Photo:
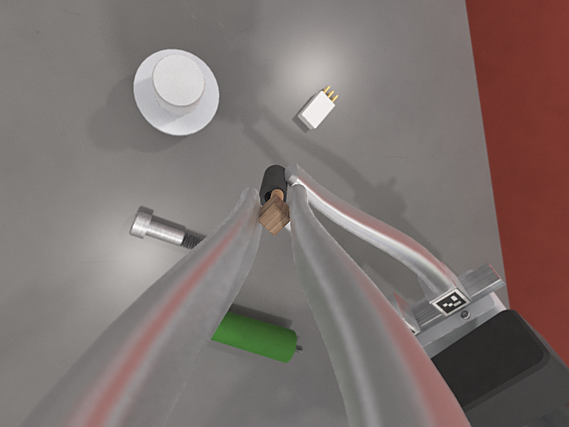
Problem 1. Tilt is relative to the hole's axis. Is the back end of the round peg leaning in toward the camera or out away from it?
toward
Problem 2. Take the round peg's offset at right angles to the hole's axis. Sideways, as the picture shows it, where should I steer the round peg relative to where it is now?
Further left
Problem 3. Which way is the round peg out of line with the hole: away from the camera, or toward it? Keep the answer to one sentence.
It is out of line toward the camera.
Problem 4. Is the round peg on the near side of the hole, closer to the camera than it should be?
Yes
